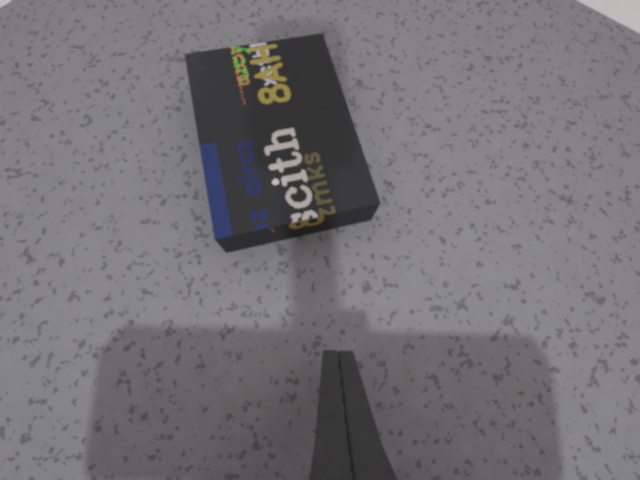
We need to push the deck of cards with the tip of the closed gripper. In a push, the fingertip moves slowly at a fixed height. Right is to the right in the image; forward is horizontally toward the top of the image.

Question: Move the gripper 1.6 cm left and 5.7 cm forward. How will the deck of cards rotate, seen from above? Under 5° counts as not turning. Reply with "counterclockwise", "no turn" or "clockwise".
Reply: no turn

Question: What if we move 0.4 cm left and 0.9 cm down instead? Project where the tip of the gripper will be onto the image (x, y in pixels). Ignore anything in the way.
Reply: (323, 367)
